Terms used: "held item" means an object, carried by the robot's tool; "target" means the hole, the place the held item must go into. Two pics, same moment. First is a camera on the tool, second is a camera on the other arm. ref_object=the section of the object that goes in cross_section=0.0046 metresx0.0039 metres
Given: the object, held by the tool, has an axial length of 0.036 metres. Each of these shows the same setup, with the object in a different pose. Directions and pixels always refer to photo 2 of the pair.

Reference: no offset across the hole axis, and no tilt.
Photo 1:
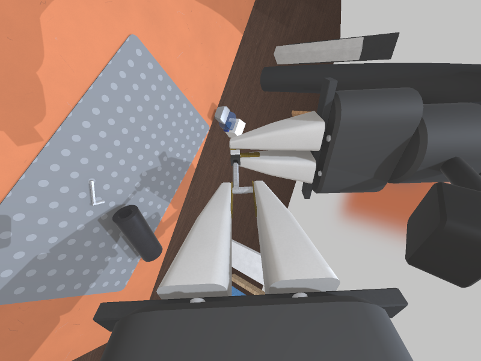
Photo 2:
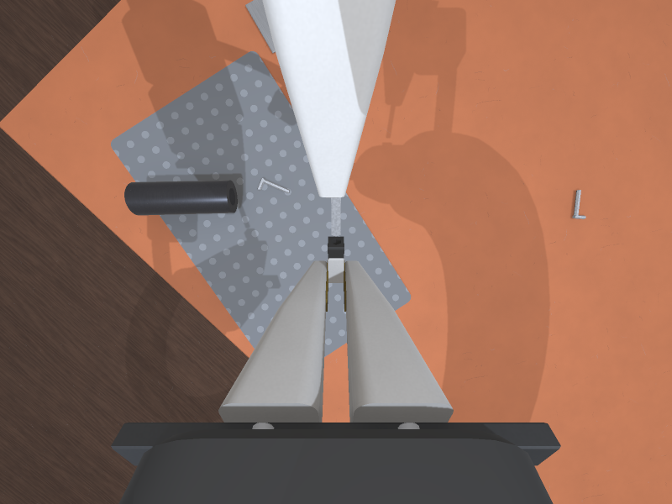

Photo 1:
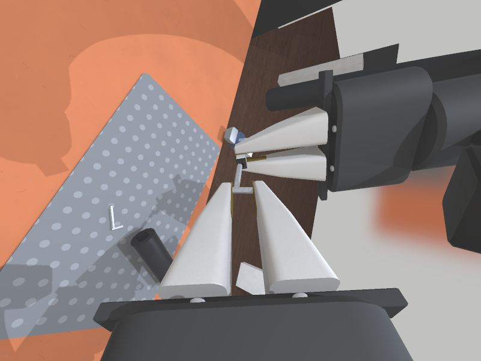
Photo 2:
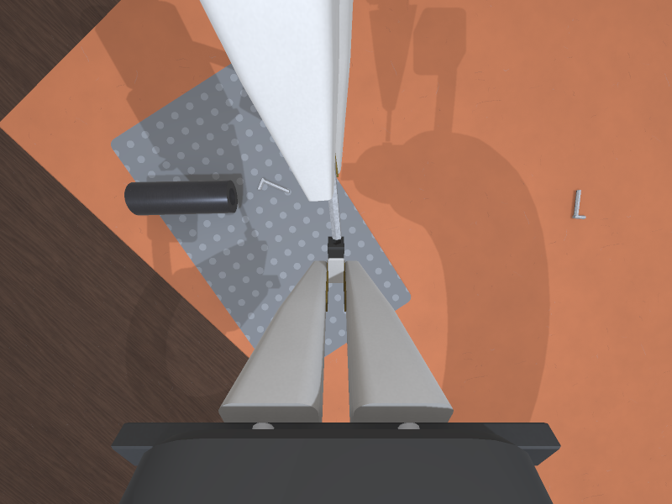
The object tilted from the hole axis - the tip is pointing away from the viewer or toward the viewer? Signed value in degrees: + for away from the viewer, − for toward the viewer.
-5.4
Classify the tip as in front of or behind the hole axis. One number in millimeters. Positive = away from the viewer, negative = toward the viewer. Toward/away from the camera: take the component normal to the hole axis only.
1.5
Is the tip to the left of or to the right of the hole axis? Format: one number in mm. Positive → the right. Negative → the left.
0.5

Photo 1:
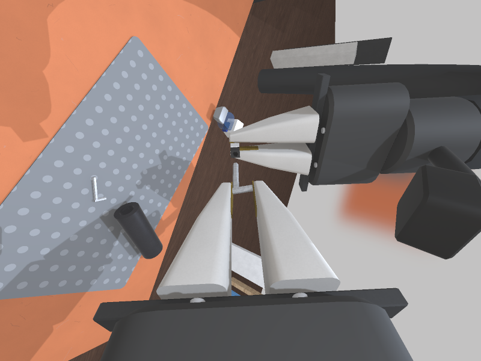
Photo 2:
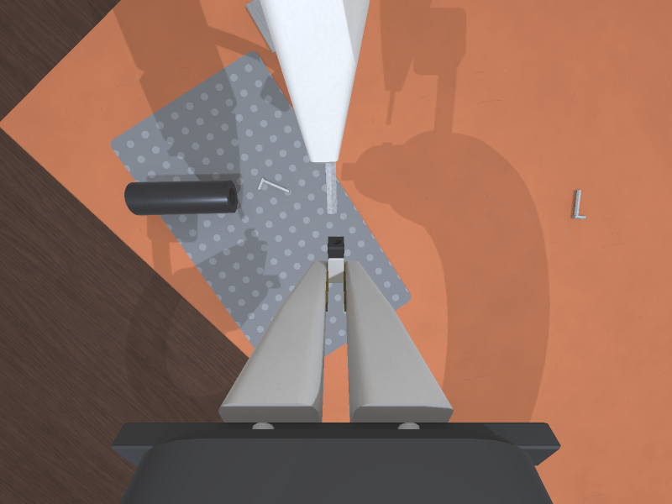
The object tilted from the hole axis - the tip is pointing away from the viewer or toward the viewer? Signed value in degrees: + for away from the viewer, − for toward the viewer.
-0.8
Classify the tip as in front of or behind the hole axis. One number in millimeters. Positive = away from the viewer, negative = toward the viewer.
0.2
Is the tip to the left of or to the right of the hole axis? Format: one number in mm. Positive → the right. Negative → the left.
-1.8
